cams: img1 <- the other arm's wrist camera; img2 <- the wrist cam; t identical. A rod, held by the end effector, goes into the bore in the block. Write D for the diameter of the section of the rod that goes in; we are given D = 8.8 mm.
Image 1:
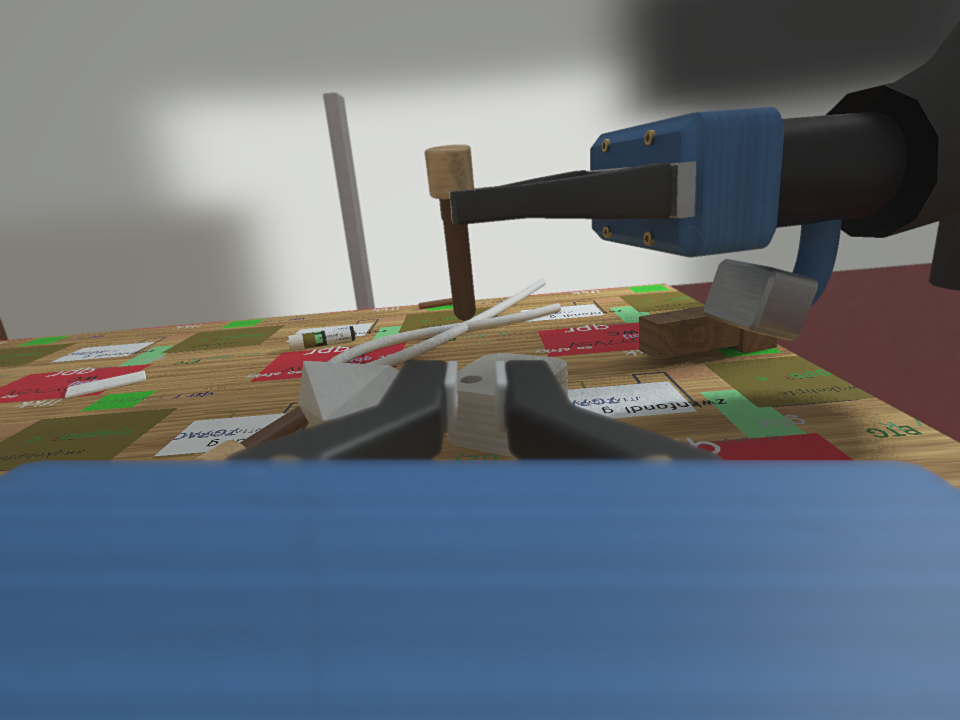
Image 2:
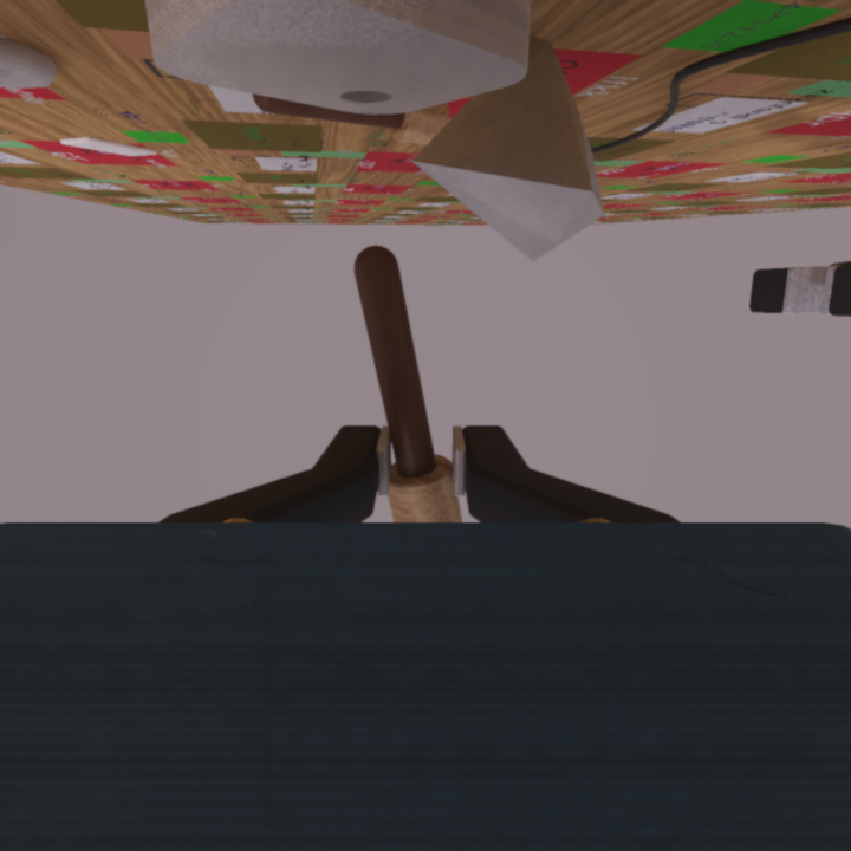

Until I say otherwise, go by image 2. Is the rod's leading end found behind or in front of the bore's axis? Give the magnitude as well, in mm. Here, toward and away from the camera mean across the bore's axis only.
0.1 mm in front
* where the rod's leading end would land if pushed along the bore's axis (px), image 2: [367, 98]
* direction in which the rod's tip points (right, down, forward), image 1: [0.08, 0.87, 0.48]
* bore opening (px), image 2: [367, 98]
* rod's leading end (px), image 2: [371, 246]

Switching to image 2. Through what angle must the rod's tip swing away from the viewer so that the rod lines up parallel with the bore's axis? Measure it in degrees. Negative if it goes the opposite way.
1

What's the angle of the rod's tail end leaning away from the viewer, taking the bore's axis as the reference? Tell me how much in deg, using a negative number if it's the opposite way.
1
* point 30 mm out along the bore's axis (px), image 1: [464, 306]
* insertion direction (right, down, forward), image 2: [0.00, -0.95, -0.32]
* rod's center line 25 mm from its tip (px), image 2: [397, 370]
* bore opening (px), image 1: [471, 379]
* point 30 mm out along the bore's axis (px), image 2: [372, 274]
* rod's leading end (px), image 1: [465, 319]

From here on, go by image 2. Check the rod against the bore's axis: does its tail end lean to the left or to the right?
right

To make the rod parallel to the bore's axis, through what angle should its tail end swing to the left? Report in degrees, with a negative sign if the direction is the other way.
10
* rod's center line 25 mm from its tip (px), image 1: [459, 257]
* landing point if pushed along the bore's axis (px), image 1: [471, 379]

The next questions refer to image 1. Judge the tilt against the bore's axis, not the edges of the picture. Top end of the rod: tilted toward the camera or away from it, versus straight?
Toward

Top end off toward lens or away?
toward
